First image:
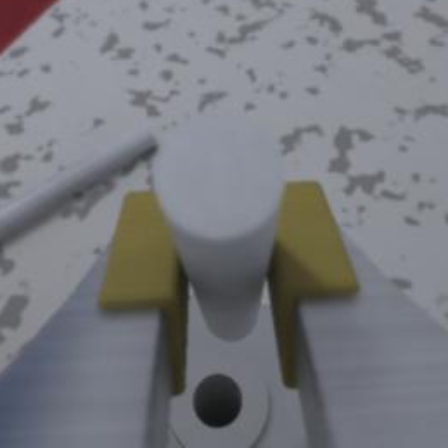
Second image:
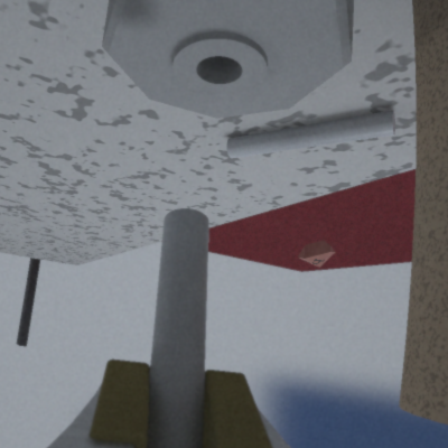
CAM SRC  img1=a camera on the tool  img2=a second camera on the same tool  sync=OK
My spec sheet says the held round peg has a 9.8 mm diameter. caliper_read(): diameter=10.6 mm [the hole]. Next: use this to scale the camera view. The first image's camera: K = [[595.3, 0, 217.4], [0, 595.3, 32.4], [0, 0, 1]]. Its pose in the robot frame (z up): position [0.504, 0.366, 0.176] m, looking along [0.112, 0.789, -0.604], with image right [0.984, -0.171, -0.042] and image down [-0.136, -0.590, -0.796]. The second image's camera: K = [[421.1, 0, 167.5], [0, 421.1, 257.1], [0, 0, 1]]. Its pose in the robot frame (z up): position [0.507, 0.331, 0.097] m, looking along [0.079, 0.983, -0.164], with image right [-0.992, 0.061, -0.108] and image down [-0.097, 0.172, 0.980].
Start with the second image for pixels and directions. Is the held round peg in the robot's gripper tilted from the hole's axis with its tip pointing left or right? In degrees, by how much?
left, 2°
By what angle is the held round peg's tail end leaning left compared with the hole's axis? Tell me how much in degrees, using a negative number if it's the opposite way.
-2
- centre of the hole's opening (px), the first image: (217, 400)
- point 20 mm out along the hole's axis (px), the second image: (211, 152)
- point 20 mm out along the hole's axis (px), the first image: (213, 356)
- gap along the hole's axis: 36.4 mm
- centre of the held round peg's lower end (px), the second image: (186, 221)
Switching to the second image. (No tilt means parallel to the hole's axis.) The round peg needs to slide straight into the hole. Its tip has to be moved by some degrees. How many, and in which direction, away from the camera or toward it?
20 degrees, toward the camera.
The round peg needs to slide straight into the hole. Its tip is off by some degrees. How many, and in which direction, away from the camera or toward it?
20 degrees, away from the camera.
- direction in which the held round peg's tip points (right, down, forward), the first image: [0.03, 0.54, 0.84]
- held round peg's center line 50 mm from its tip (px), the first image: (225, 242)
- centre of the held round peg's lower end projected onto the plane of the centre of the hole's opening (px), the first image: (235, 398)
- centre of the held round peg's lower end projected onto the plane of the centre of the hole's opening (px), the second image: (202, 68)
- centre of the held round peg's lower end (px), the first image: (230, 310)
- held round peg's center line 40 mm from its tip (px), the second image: (174, 417)
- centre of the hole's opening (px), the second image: (219, 70)
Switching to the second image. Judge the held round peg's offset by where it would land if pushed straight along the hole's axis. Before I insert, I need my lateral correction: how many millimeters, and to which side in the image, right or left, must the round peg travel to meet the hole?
3.9 mm, right
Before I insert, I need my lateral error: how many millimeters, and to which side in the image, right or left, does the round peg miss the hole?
3.9 mm, left
